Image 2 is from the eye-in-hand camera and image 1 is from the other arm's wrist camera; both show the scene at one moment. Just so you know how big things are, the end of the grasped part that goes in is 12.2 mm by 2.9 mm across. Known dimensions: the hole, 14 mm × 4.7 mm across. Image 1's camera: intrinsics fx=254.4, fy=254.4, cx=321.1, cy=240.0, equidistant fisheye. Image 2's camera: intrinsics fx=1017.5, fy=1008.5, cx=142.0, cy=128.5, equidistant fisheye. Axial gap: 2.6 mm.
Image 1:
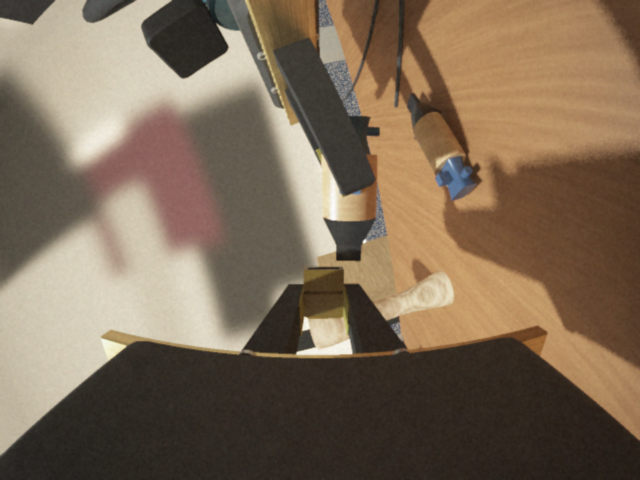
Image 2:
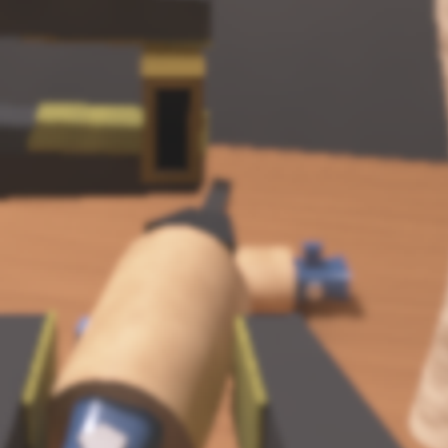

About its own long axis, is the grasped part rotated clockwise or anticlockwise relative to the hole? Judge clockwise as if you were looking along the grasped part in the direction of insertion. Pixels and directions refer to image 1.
clockwise
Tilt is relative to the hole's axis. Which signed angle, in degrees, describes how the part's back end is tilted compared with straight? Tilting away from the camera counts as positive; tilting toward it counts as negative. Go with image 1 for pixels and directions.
-16°
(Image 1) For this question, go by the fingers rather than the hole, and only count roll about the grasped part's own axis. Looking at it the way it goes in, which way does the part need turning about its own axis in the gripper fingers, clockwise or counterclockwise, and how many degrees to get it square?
5° counterclockwise
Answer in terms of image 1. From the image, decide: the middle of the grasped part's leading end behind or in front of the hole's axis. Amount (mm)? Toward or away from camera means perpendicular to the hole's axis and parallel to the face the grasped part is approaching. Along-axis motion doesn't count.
behind, 7.7 mm
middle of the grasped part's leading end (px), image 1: (348, 259)
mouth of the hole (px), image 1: (323, 268)
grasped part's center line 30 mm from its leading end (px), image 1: (349, 199)
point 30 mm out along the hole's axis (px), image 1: (322, 203)
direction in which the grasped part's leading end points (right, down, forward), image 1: [0.02, 0.94, 0.35]
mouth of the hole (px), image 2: (172, 130)
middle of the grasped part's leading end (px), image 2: (219, 210)
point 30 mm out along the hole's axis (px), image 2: (177, 257)
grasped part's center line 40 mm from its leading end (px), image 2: (142, 393)
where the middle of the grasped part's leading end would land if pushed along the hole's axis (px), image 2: (218, 200)
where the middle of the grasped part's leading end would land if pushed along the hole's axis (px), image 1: (348, 265)
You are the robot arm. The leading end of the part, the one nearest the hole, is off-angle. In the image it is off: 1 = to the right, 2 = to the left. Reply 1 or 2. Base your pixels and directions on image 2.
1
